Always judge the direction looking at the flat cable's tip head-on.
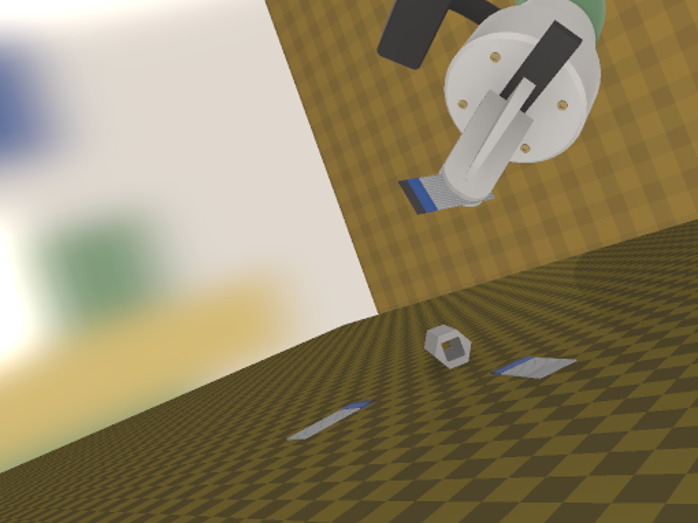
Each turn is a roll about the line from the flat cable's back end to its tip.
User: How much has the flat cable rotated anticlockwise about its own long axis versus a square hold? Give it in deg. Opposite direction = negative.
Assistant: 5
